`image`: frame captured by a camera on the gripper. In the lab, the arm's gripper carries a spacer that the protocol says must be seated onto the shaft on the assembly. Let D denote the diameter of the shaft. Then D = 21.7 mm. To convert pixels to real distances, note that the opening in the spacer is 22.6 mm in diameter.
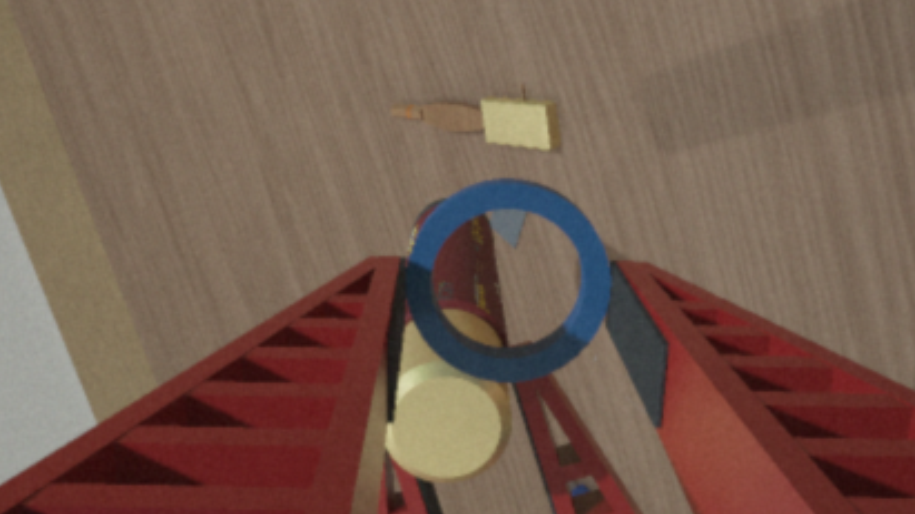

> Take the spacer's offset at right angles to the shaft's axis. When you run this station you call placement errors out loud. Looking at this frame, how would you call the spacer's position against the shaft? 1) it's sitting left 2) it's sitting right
2
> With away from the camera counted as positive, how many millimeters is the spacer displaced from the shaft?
-26 mm
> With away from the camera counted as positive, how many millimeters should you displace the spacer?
26 mm
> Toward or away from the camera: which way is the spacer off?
Toward the camera
